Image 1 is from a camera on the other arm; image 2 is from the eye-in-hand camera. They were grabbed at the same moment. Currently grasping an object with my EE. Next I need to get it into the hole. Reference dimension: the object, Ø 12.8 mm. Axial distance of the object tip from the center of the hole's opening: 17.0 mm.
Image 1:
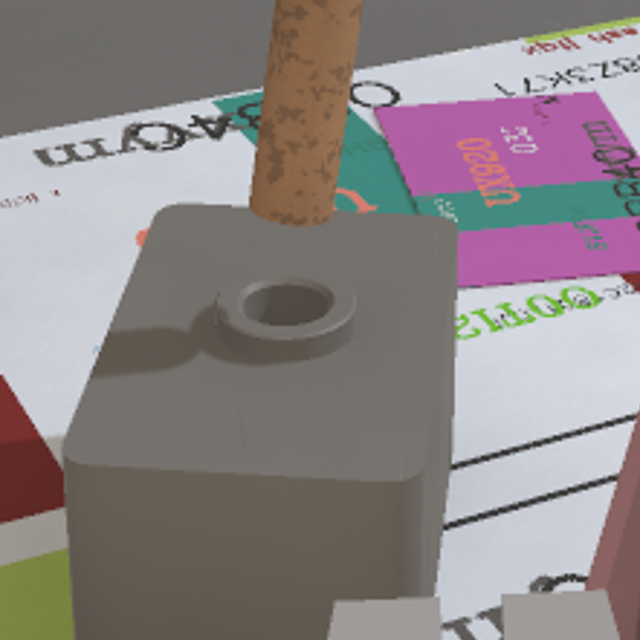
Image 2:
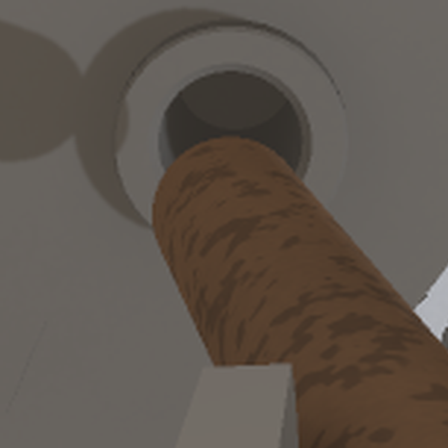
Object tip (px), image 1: [290, 209]
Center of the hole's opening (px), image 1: [285, 301]
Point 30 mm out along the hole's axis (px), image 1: [283, 127]
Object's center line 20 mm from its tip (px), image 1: [307, 85]
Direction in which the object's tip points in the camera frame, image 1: [-0.15, 0.93, 0.35]
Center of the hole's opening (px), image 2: [230, 144]
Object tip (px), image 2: [227, 211]
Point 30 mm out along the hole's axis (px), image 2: [224, 229]
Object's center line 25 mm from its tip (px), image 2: [280, 293]
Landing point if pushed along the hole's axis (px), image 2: [230, 165]
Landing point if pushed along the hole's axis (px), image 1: [291, 306]
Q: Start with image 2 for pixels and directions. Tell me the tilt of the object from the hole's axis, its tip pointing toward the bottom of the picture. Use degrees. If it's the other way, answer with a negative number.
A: 1
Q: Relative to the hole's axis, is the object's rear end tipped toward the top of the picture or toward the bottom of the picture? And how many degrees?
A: 1° up
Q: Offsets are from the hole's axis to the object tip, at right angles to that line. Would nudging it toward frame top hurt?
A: No
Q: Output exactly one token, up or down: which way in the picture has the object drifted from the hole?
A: down
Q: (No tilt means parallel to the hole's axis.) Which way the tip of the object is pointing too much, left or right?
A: It points too much to the left.
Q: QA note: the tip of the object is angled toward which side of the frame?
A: Left
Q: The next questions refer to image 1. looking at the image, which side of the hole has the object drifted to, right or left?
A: right
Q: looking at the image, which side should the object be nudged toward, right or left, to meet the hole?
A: left
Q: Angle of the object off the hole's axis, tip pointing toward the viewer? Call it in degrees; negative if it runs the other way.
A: 5
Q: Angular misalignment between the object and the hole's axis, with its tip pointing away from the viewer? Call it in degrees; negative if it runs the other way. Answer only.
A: -5
